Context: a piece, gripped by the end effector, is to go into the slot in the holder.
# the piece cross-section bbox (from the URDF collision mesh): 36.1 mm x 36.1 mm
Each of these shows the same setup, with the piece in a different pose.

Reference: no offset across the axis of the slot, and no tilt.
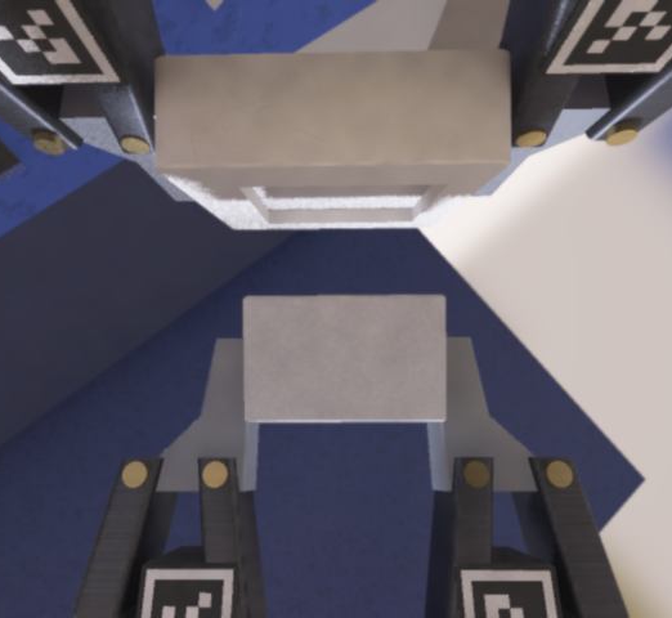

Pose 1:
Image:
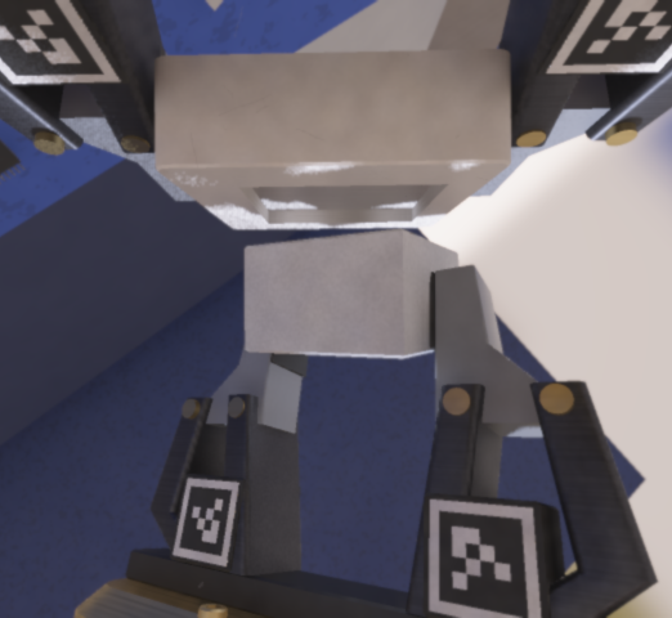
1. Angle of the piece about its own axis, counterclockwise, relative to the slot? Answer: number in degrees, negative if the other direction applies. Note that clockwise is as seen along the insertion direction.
30

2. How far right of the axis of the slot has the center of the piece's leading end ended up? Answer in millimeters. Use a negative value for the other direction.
4

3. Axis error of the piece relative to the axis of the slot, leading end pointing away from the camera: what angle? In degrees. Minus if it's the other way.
2

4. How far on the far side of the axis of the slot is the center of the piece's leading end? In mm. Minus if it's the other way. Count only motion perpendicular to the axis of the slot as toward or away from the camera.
5
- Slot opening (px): (341, 207)
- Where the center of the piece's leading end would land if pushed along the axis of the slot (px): (357, 212)

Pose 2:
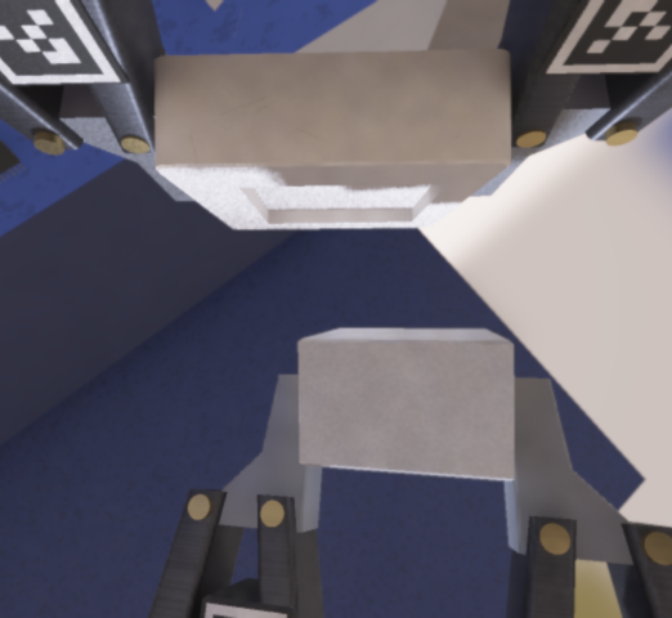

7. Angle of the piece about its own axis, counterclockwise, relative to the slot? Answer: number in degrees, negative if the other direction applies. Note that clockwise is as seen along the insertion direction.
12

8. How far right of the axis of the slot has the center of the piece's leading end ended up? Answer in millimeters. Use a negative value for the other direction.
14

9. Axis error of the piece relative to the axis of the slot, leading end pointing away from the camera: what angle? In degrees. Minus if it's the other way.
0

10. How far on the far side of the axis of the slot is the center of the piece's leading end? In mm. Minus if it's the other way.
-3
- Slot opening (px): (341, 207)
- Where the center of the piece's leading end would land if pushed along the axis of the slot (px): (405, 202)

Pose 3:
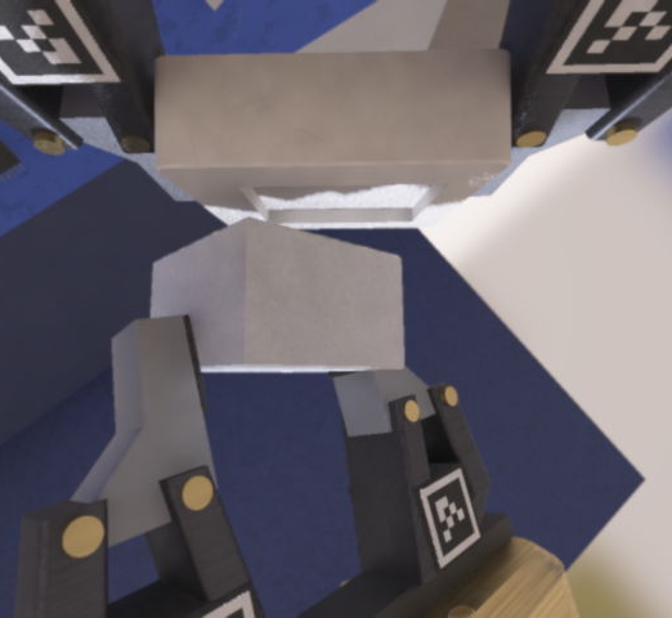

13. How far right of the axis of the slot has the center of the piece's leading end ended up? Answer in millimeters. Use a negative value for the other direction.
-14

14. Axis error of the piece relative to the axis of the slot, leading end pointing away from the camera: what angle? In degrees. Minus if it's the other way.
9

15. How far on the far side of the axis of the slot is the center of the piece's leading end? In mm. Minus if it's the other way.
-6
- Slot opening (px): (341, 207)
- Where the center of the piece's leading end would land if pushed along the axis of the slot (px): (274, 202)

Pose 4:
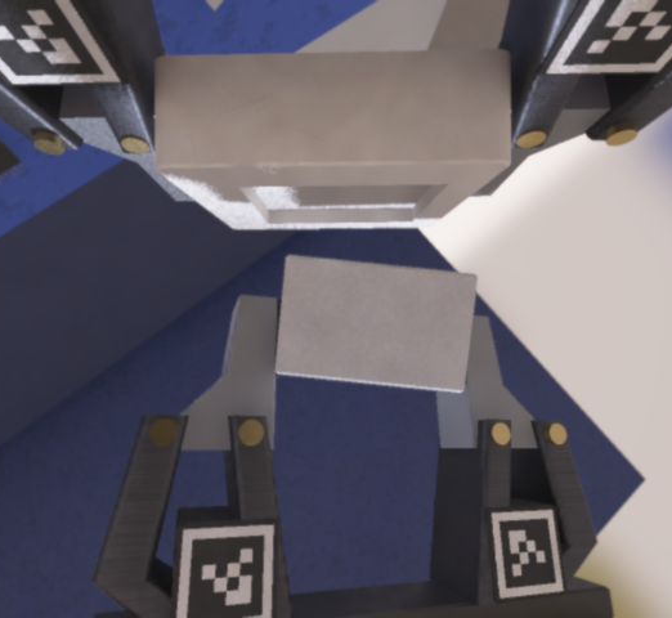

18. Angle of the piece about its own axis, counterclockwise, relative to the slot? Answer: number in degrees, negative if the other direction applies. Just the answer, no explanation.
-1

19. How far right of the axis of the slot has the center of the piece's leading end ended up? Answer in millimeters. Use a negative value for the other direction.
7

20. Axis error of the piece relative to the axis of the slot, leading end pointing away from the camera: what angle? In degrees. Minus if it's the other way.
-2

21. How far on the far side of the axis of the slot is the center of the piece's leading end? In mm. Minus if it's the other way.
5
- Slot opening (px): (341, 207)
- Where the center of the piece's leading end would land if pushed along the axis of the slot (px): (372, 211)

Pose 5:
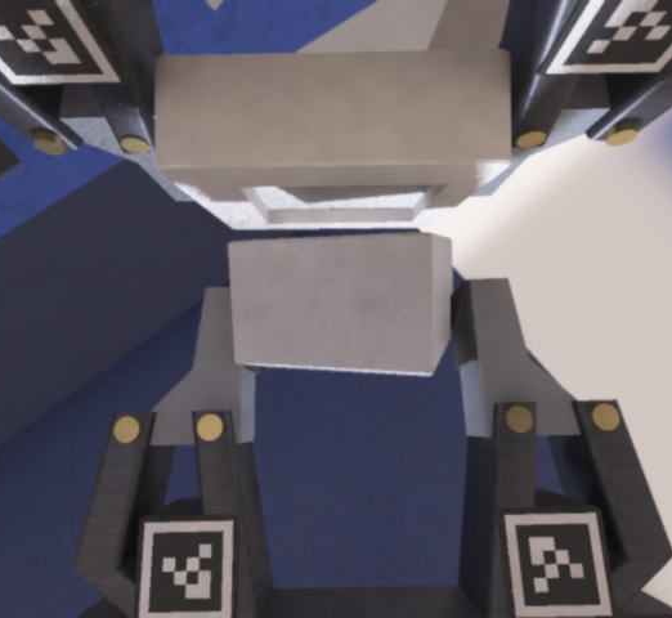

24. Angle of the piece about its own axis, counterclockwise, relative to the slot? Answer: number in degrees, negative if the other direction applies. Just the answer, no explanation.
19

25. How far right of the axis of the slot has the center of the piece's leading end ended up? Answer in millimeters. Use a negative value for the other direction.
2

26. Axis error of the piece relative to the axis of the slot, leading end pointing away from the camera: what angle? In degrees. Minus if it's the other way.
-6

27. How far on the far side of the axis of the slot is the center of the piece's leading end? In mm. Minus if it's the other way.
-6
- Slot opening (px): (341, 207)
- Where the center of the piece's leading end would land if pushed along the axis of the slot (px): (352, 200)
